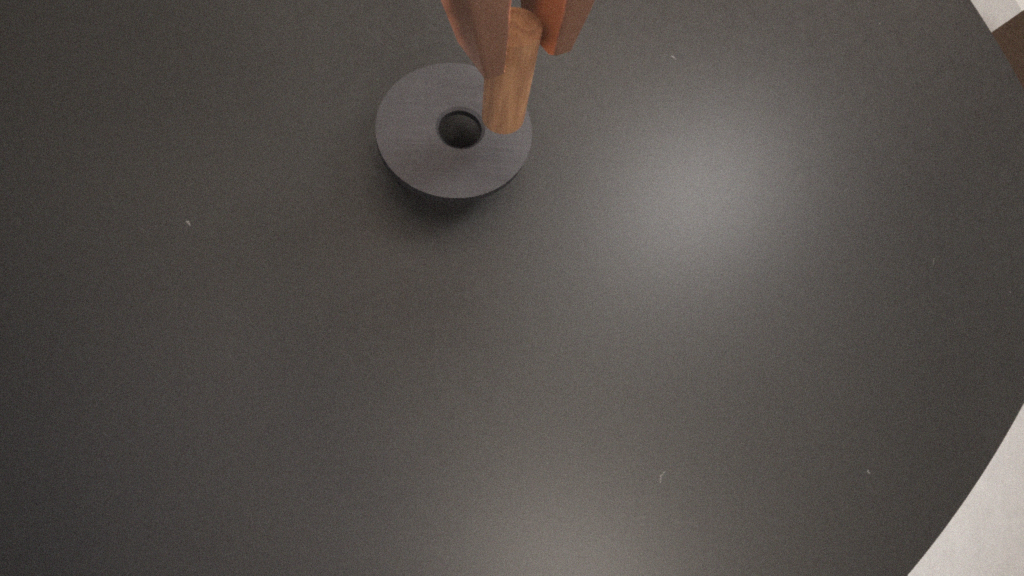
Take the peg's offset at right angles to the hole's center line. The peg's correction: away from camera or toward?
Away from the camera.

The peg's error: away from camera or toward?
Toward the camera.

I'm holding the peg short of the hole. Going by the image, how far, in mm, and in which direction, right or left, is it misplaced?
13.2 mm, right

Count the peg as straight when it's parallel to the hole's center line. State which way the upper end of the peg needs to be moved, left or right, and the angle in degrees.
Right, 6 degrees

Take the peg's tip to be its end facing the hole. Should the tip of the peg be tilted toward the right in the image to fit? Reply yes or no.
no

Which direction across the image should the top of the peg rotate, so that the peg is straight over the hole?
Right
